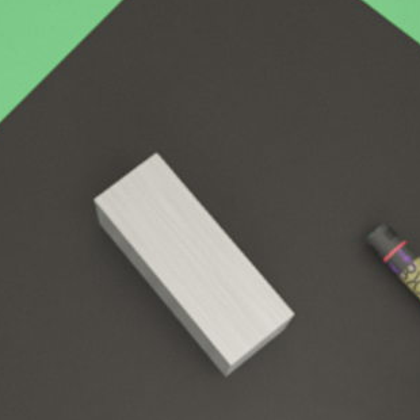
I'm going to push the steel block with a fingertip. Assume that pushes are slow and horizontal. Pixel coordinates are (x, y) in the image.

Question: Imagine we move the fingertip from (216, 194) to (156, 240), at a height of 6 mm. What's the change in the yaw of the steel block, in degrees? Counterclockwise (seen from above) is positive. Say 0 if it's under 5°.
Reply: 25
